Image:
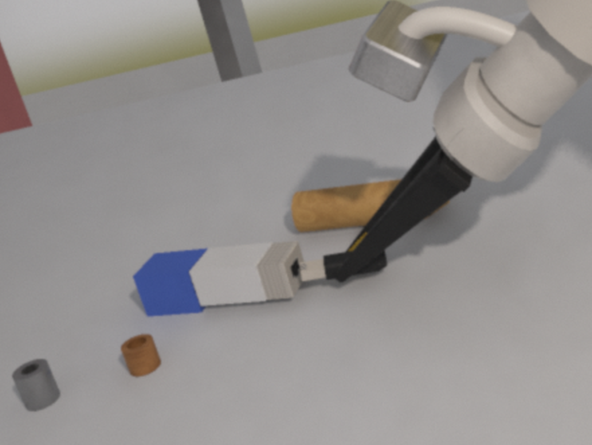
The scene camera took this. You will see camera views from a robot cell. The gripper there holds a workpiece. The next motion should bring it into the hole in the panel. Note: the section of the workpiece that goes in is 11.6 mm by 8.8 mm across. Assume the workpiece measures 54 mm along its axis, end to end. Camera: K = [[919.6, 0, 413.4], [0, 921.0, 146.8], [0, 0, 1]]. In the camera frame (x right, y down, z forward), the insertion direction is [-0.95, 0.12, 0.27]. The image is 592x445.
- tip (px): [300, 271]
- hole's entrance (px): [295, 267]
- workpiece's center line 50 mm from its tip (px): [380, 258]
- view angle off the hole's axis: 66°
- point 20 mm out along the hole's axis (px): [324, 265]
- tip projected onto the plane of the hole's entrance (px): [294, 272]
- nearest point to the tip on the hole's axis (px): [301, 267]

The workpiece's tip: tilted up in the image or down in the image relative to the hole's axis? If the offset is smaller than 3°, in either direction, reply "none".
down

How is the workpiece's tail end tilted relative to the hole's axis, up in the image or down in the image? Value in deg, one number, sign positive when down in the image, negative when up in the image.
-5

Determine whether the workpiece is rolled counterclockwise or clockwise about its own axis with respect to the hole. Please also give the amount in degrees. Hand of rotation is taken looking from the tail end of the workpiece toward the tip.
Hard to tell from this view: probably between 17° clockwise and 17° counterclockwise. A closer look or another angle would help.

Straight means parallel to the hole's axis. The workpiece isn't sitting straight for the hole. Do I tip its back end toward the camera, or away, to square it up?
Toward
